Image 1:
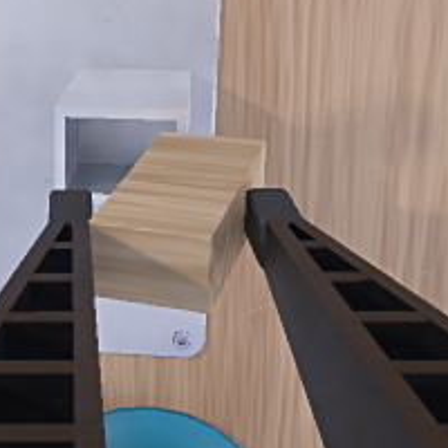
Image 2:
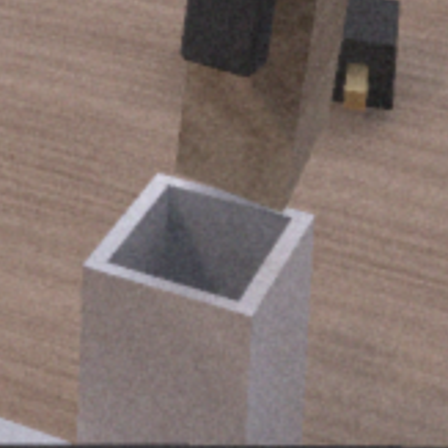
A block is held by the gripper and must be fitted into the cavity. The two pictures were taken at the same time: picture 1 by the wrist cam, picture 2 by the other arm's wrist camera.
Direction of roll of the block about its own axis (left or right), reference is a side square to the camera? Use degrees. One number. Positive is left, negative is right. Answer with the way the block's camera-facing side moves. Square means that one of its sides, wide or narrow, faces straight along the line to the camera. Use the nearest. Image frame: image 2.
12
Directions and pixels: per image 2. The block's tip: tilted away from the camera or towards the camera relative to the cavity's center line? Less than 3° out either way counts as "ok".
away
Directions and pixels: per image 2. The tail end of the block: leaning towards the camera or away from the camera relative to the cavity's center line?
towards
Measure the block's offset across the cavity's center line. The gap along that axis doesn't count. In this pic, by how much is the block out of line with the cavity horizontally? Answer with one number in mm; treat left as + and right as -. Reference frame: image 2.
-5.3 mm
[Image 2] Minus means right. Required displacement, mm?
5.3 mm
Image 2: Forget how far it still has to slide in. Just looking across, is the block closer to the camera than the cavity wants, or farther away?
farther away
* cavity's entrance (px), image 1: [119, 157]
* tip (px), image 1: [212, 168]
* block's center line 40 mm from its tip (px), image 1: [150, 265]
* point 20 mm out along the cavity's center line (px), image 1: [110, 185]
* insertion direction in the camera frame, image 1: [0.14, -0.28, 0.95]
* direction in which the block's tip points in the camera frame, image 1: [0.37, -0.39, 0.84]
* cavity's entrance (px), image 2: [201, 239]
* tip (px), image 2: [252, 145]
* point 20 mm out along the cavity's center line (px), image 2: [208, 75]
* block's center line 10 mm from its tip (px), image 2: [262, 80]
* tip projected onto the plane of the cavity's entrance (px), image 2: [251, 177]
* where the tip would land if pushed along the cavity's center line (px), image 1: [212, 163]
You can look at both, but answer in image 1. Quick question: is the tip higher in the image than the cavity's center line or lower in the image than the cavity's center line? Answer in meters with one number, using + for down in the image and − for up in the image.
0.0005
